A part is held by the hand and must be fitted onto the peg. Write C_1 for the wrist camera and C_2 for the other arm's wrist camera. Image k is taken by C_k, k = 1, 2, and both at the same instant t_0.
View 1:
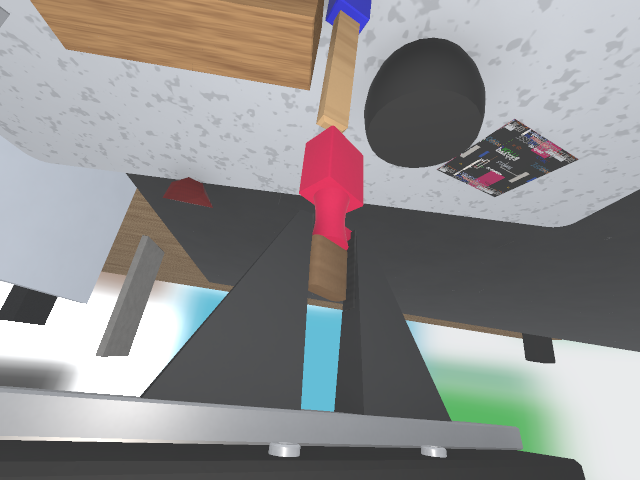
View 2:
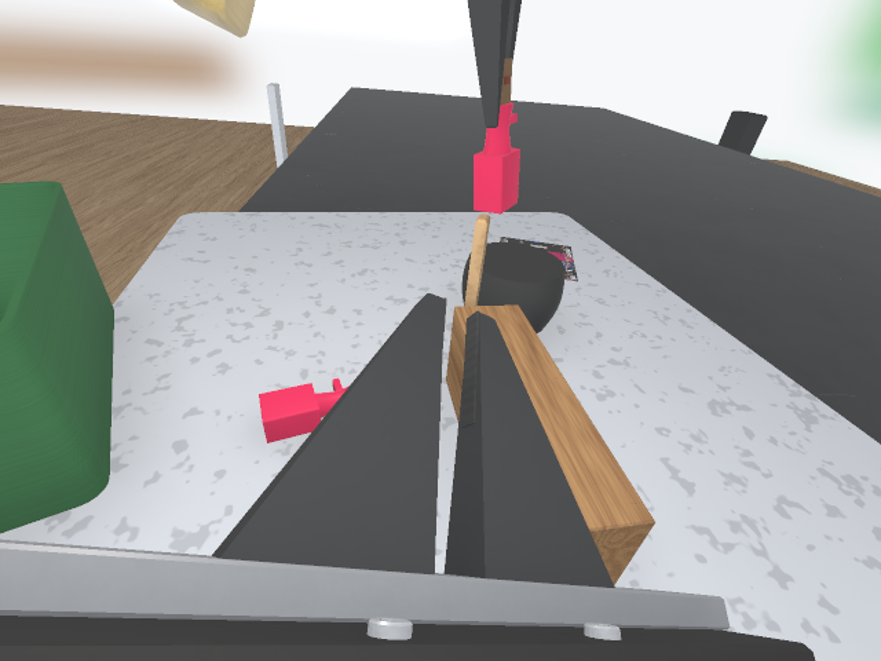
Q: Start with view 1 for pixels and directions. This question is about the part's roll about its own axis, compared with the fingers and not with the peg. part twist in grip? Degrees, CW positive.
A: +18°

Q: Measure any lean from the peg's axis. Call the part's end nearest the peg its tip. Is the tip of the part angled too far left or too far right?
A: Too far left

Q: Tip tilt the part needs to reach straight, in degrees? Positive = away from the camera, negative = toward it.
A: -7°

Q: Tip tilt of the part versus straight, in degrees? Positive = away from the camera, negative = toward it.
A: +7°

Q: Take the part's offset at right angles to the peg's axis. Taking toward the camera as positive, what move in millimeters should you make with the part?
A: 6.4 mm

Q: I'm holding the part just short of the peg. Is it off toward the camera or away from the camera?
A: It's off away from the camera.

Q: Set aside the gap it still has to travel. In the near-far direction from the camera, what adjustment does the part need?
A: Move it nearer the camera.

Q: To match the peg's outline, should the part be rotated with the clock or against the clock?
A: against

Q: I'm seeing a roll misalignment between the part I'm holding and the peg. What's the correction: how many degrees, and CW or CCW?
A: 18° CCW

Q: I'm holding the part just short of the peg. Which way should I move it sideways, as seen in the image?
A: Left.

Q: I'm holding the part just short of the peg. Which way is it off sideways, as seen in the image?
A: Right.
